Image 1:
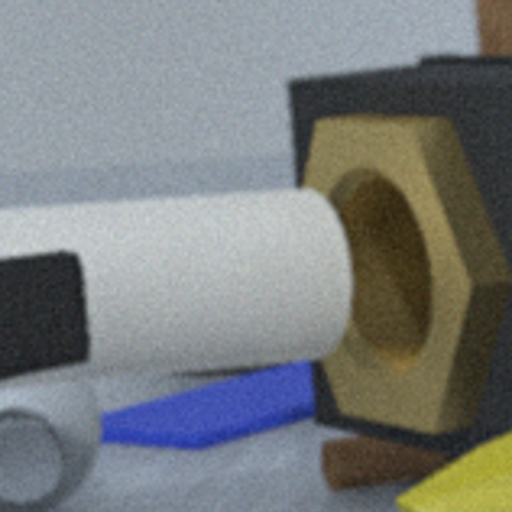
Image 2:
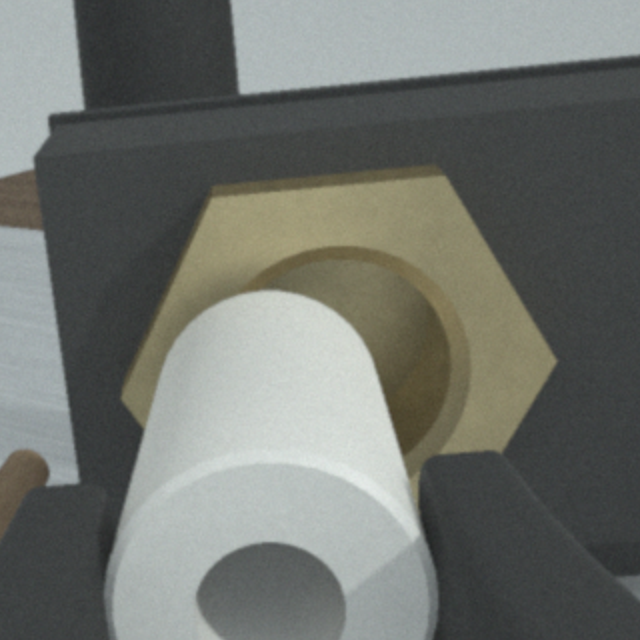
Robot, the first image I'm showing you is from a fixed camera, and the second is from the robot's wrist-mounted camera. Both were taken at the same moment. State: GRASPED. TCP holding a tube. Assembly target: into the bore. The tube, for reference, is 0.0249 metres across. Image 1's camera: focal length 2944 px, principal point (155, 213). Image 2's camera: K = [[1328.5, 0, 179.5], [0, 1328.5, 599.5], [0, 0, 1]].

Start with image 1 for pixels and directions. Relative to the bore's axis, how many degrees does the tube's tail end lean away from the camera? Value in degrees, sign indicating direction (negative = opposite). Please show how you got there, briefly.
Tip at (308, 273)
30 mm back along its center line: (123, 289)
If it were straight, that would be at (126, 302)
The difference has a component of 1.6 px away from the camera
At about 3.1 px/mm, that's 1.6 / 3.1 = 0.5 mm
Its tail end leans asin(0.5 / 30) = 1° that way, so its tip points toward the camera
=> 1

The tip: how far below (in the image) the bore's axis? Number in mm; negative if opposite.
-1.4

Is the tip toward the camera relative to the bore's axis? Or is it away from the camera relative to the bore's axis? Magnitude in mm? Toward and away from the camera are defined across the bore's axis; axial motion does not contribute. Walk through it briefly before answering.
Image 1: tip at (308, 273), bore at (374, 273)
Image 2: tip at (267, 402), bore at (336, 380)
Let g be the gap along the axis, d the offset away from image 1's camera, and s the offset downward in image 1
s ≈ -1.4 mm
In image 1 it looks 9.4 mm out along the axis: 0.86 g + 0.51 d = 9.4
In image 2 it looks -8.0 mm across the axis (right is positive): -1.0 d - 0.04 s = -8.0
Solving: g = 6.2 mm, d = 8.1 mm
=> away, 8.1 mm
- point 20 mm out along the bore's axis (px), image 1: (253, 292)
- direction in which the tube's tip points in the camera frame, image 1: [0.90, -0.07, 0.43]
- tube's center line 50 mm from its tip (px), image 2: (269, 578)
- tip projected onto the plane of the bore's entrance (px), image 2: (266, 384)
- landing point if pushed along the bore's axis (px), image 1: (344, 268)

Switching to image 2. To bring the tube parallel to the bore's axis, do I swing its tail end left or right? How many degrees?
right, 1°

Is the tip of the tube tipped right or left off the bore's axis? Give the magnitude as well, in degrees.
right, 1°
